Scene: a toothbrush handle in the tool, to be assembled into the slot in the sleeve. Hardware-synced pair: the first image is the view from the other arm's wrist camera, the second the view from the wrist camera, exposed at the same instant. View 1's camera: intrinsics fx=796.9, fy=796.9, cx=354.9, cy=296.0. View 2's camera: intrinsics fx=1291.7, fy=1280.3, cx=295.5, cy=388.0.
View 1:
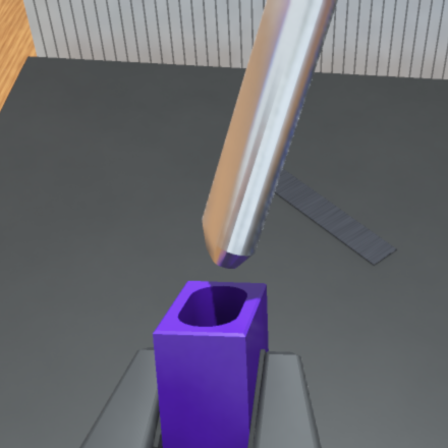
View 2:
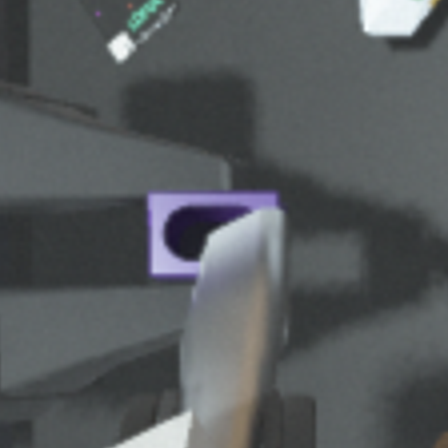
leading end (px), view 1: (221, 256)
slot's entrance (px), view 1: (213, 305)
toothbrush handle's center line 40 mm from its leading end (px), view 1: (294, 21)
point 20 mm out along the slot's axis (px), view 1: (207, 186)
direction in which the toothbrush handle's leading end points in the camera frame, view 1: [-0.34, 0.86, 0.38]
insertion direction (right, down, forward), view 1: [-0.02, 0.93, 0.38]
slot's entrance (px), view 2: (213, 233)
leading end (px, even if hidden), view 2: (248, 232)
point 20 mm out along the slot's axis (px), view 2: (207, 223)
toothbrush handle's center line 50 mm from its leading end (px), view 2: (235, 331)
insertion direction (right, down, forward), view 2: [-0.01, -0.05, 1.00]
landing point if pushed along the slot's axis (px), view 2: (249, 235)
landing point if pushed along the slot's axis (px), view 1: (223, 291)
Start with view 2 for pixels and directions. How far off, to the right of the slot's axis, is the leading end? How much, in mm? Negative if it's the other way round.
6.0
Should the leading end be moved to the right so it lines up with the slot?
no
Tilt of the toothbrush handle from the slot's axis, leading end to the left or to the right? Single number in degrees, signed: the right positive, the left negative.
1
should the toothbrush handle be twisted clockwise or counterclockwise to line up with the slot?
clockwise
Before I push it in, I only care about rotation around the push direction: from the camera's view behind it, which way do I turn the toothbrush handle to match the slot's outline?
Clockwise
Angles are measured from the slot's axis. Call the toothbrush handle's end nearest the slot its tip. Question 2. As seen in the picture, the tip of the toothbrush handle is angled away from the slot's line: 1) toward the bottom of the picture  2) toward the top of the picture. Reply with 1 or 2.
2
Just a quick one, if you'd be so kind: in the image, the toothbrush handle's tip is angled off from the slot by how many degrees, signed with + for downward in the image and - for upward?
-19°
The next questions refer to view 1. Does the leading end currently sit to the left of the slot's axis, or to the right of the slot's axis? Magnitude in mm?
right, 1.7 mm
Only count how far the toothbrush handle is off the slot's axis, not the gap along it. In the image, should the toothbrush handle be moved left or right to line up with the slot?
Left
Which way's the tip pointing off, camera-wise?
Away from the camera.
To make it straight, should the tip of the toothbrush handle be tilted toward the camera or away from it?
The tip should be tilted 5° toward the camera.
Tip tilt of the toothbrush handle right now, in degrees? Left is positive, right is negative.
+18°
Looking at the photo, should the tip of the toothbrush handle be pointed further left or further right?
It should be pointed further right.
